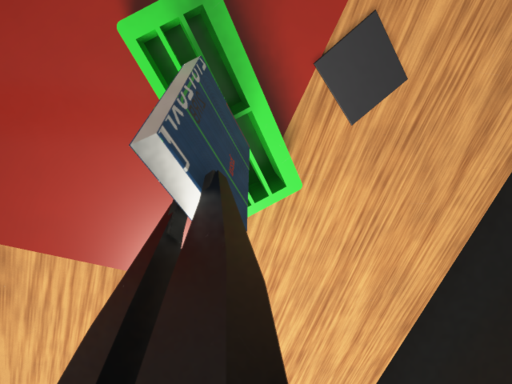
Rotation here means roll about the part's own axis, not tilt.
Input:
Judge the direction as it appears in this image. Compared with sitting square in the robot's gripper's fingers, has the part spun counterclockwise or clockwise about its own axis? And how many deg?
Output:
Clockwise, 14°

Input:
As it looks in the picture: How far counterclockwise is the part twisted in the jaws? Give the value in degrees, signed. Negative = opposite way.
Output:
-14
